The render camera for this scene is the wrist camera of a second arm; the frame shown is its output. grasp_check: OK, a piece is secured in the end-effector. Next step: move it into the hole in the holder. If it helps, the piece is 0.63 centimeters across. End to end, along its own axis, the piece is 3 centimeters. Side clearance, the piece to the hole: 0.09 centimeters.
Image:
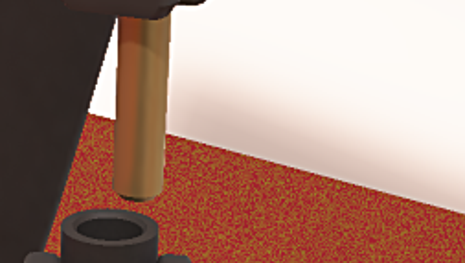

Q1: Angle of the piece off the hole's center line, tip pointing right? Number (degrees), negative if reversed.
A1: 0.0
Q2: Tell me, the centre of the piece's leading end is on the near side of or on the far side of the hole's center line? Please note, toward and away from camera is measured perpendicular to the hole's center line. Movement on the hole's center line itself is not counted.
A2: Far side
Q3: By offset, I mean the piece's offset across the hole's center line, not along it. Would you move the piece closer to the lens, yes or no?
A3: Yes
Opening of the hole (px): (109, 226)
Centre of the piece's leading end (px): (137, 195)
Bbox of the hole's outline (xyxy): [76, 213, 143, 238]
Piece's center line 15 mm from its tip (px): (142, 78)
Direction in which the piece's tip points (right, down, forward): [-0.01, 0.93, 0.36]
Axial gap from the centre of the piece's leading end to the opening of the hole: 2.1 mm
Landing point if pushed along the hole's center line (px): (136, 211)
